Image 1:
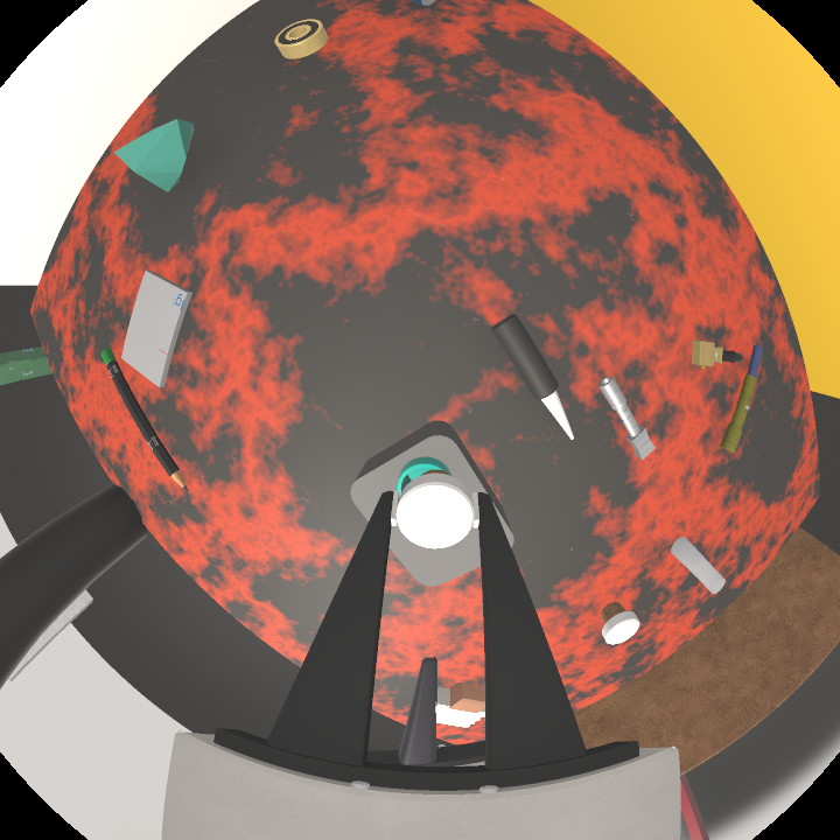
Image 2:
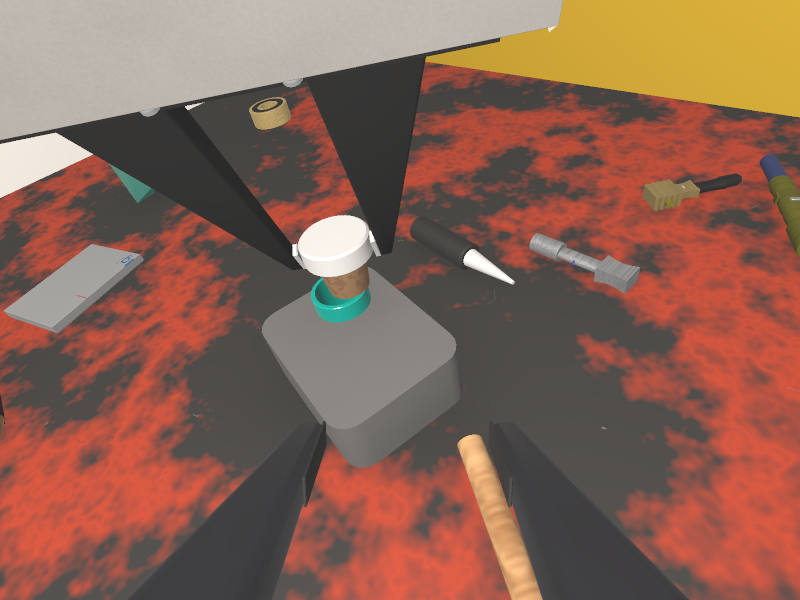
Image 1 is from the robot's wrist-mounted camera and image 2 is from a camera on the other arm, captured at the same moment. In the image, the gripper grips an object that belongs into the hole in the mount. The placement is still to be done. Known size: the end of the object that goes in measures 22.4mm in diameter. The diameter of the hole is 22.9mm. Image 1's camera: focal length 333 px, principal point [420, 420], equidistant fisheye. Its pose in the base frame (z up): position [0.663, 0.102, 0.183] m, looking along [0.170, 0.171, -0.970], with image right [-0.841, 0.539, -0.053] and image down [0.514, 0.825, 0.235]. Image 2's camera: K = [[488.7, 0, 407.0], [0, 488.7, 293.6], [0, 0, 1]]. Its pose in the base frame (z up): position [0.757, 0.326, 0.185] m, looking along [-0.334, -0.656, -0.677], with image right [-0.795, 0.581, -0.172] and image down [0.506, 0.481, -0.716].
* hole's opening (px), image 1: [424, 489]
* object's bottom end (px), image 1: [435, 487]
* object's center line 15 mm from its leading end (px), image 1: [435, 502]
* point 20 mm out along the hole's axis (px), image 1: [422, 509]
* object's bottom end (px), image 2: [349, 284]
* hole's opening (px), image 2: [338, 288]
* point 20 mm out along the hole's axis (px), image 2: [326, 255]
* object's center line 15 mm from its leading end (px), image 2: [341, 259]
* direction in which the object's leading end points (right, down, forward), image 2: [0.17, 0.72, 0.68]
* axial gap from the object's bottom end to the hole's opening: 0.01 cm
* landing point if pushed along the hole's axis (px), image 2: [349, 284]
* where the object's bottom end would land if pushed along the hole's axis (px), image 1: [435, 487]
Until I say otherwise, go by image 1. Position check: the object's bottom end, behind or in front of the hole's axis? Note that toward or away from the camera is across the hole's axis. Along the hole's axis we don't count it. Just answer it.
in front
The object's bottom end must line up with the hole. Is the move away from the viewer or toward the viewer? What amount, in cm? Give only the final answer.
0.12 cm away
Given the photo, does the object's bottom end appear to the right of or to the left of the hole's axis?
right
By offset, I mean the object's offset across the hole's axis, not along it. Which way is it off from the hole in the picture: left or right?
Right
